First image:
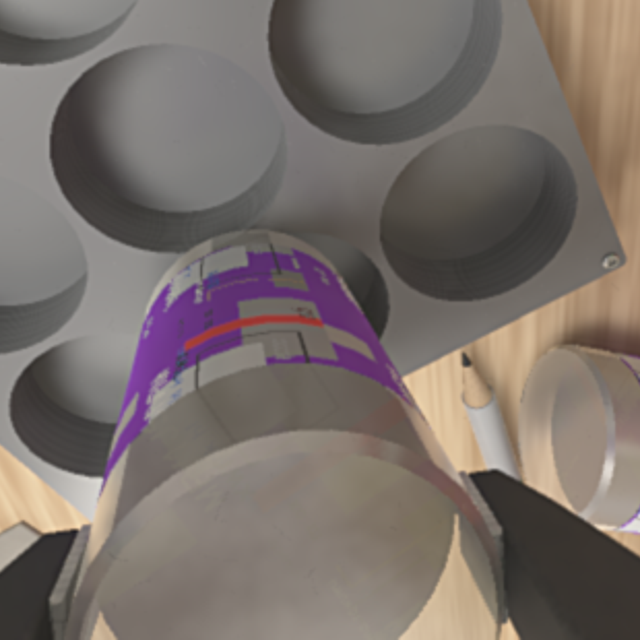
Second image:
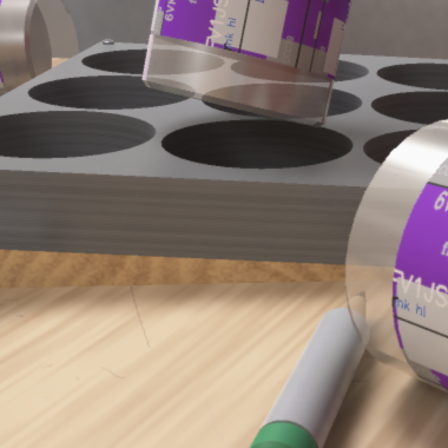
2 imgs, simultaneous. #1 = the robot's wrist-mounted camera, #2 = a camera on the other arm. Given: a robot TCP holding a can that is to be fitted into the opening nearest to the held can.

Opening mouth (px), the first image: (292,316)
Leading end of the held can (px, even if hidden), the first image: (251,329)
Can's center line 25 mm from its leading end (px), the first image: (256,365)
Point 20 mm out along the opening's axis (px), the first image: (297,360)
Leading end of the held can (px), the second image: (234,107)
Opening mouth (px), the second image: (258,142)
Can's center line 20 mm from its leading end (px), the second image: (245,50)
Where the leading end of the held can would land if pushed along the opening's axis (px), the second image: (235,133)
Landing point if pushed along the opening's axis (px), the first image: (250,309)

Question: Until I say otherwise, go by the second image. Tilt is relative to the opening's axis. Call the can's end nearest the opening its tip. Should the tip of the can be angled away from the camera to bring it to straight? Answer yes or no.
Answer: yes

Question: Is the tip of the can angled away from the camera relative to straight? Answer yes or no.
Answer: no

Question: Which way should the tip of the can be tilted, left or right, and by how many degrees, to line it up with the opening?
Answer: Right, 13 degrees

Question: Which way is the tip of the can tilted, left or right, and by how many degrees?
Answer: Left, 13 degrees

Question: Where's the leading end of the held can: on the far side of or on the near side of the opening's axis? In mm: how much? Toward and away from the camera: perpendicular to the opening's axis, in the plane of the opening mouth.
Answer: 12 mm to the far side

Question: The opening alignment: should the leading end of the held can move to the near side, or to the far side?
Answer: Near side

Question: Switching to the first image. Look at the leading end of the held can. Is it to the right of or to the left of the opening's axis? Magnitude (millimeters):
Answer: 13 mm left
